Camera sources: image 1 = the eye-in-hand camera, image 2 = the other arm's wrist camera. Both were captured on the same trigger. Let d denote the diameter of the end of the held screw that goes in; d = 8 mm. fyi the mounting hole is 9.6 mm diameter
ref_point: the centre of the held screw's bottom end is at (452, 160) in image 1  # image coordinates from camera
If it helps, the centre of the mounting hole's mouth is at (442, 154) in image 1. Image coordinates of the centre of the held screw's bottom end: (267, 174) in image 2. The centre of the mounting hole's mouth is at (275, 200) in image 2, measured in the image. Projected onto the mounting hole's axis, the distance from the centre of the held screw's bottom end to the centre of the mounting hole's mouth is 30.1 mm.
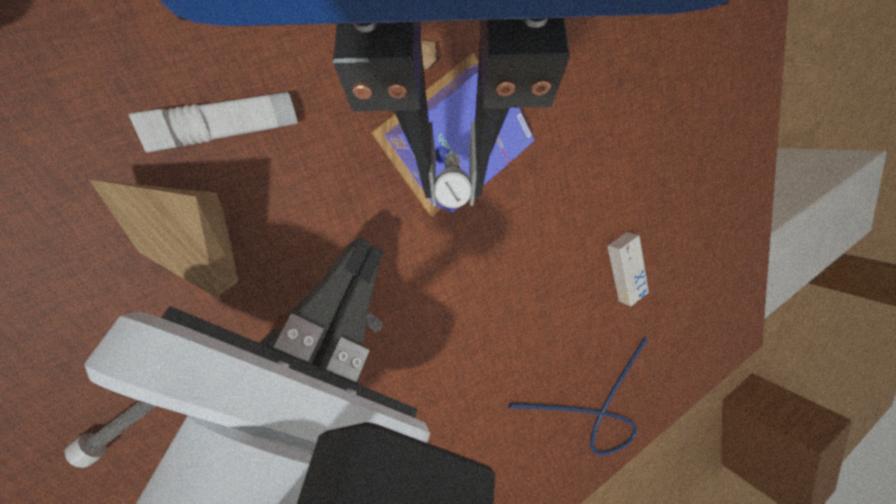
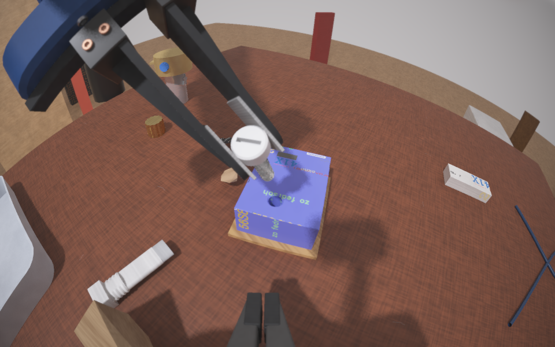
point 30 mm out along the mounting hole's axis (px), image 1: (467, 157)
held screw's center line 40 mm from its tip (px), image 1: (452, 188)
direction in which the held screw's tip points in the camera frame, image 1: [0.01, -0.51, 0.86]
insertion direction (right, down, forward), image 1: [-0.45, -0.27, 0.85]
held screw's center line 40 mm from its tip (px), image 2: (250, 144)
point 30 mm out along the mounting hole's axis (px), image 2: (278, 167)
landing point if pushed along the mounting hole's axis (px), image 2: (265, 207)
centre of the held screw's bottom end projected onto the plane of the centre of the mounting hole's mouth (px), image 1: (428, 157)

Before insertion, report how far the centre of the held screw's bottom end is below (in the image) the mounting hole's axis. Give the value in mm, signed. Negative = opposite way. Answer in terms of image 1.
2.1

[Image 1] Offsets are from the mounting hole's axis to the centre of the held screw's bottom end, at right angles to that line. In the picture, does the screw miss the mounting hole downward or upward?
It misses downward in the picture.

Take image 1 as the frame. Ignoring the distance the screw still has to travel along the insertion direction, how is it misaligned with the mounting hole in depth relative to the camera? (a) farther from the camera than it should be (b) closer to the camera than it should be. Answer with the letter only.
b

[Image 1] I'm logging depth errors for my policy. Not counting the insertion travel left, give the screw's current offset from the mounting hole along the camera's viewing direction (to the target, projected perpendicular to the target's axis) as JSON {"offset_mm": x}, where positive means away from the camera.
{"offset_mm": -8.7}

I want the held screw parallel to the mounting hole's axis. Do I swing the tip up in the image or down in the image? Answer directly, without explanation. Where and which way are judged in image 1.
down

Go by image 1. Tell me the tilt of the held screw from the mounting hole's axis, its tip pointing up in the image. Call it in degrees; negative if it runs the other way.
16.3

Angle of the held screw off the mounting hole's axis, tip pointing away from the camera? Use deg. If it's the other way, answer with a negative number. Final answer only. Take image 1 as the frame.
25.3

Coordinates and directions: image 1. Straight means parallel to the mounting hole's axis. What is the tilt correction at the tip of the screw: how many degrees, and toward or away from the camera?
25.3° toward the camera
